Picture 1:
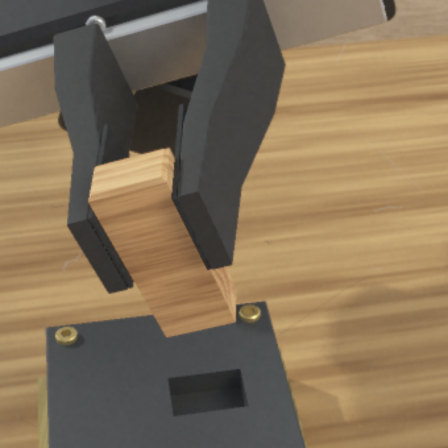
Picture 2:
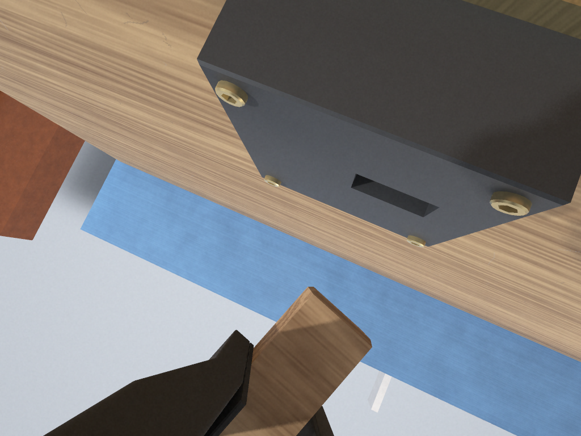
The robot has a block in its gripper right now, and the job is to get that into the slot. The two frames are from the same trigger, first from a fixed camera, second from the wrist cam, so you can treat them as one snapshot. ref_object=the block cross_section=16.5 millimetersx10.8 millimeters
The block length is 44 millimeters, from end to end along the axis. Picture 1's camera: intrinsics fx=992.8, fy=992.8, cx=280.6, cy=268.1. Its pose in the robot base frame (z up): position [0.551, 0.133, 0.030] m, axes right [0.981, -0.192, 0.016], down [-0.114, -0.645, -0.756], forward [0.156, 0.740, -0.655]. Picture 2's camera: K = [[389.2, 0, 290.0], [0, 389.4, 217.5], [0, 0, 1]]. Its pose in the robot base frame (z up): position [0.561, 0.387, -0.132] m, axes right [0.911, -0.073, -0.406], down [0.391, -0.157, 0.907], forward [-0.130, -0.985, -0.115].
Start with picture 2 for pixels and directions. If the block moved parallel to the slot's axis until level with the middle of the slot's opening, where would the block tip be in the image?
[388, 197]
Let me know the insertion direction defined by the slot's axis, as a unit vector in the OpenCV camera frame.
[0.41, -0.91, 0.11]
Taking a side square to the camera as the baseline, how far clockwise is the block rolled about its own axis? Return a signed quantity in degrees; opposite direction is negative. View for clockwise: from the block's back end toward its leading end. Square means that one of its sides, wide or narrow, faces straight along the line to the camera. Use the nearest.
15
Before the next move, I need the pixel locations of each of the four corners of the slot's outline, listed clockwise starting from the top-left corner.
[355, 173], [439, 207], [423, 217], [350, 187]
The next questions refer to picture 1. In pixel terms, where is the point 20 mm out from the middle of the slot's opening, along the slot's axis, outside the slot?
[205, 334]
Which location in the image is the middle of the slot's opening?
[207, 392]
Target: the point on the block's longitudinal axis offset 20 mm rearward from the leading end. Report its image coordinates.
[171, 254]
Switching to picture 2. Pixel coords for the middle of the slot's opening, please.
[391, 196]
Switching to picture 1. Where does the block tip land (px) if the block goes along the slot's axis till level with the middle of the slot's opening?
[207, 396]
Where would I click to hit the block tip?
[203, 314]
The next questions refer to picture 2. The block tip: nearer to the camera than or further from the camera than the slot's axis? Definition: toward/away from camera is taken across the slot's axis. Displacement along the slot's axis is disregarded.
Further
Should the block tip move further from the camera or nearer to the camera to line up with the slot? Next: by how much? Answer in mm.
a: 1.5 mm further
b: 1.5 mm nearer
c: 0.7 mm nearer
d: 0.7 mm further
b
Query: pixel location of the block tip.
[340, 311]
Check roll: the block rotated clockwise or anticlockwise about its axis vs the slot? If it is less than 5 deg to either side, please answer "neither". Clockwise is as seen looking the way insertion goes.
Clockwise
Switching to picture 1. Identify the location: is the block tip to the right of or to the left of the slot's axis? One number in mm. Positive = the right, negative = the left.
-0.2
